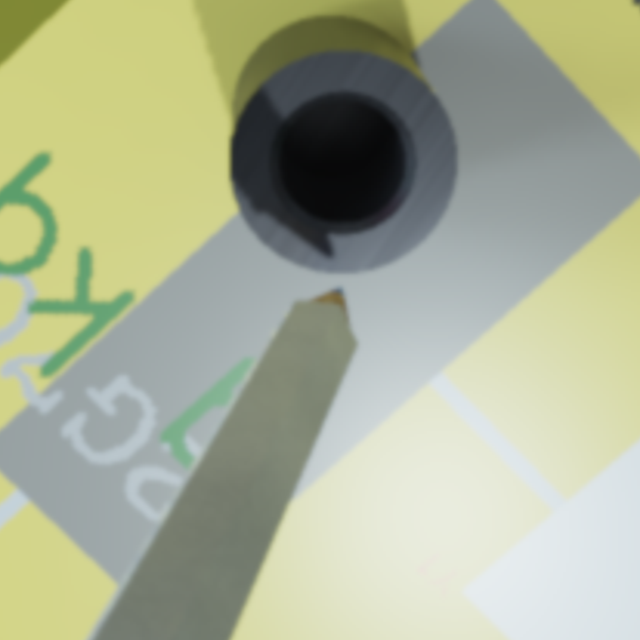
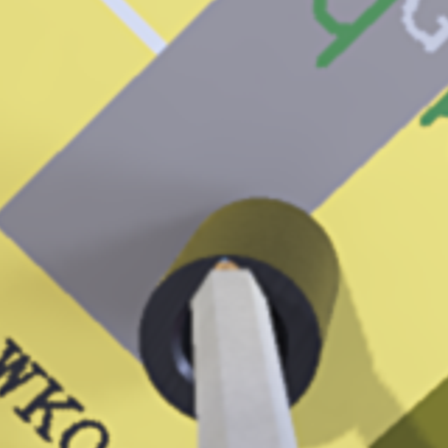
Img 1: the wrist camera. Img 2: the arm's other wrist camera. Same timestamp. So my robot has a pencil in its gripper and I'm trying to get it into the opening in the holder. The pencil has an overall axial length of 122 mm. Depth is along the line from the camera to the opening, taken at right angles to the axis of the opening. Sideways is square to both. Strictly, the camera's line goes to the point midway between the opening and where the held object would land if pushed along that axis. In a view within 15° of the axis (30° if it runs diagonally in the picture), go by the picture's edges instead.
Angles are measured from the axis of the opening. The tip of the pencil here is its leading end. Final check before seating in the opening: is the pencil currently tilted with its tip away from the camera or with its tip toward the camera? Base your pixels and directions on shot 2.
It is tilted with its tip 5° away from the camera.

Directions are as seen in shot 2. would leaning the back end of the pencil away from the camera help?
yes

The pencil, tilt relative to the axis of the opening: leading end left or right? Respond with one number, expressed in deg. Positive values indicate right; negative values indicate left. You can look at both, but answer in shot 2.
-10

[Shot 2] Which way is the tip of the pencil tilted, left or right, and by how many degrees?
Left, 10 degrees

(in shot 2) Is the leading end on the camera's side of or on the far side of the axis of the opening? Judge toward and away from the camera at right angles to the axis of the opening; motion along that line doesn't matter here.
Camera's side

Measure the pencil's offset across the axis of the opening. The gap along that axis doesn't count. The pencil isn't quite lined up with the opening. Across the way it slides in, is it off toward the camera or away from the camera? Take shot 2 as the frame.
toward

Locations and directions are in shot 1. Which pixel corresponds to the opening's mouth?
[343, 163]

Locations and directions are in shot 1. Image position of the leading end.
[339, 290]

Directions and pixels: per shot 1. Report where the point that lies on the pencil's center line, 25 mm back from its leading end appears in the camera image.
[307, 353]

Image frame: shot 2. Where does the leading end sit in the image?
[224, 261]

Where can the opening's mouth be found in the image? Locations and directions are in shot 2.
[230, 342]

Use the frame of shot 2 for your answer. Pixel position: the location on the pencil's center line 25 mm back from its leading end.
[230, 313]

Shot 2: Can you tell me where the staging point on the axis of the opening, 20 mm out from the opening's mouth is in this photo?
[208, 390]

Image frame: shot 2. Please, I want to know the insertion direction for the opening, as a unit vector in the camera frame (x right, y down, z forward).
[0.00, -0.21, 0.98]

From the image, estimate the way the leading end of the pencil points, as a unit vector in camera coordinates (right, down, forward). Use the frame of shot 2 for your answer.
[-0.19, -0.21, 0.96]

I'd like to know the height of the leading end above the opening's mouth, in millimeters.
5.8

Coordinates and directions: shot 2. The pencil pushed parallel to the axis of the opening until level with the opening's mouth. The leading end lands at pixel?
[230, 251]

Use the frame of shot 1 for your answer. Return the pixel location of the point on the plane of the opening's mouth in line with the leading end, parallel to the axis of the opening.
[337, 278]

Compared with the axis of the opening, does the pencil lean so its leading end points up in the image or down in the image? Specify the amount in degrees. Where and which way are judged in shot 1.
0°

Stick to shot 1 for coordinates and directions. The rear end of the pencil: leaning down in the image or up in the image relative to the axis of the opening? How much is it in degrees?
0°
